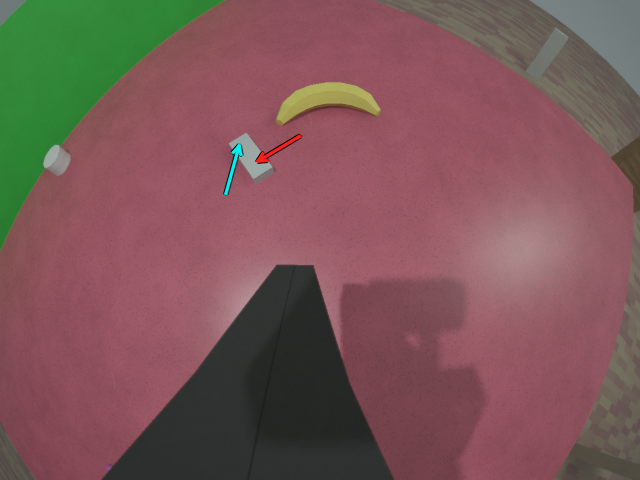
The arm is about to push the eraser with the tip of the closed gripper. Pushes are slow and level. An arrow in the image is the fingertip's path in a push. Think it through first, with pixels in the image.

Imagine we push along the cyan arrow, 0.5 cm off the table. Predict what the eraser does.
Center of mass: (250, 157)
Path: (225, 193) to (239, 145)
Looking along the push, its line passes 1.8 cm left of the center of mass.
Pushing on the left turns it clockwise.
Answer: It slides, and turns clockwise by about 25° (seen from above).
